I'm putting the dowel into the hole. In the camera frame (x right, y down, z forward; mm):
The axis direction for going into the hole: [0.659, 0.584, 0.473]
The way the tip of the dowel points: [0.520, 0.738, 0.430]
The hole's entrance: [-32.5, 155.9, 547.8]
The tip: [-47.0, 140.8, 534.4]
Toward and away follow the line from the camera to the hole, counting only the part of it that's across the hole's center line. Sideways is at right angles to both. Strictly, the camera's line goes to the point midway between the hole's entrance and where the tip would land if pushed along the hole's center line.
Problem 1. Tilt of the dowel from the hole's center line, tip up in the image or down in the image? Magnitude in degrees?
down, 12 degrees
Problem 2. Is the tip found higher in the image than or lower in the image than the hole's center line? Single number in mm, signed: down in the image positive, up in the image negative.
-1.0
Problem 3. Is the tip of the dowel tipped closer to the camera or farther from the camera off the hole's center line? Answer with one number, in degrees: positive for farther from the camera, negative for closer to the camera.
2
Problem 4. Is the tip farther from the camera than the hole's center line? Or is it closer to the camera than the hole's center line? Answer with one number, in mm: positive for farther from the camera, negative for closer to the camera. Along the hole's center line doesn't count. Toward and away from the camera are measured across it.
-2.4
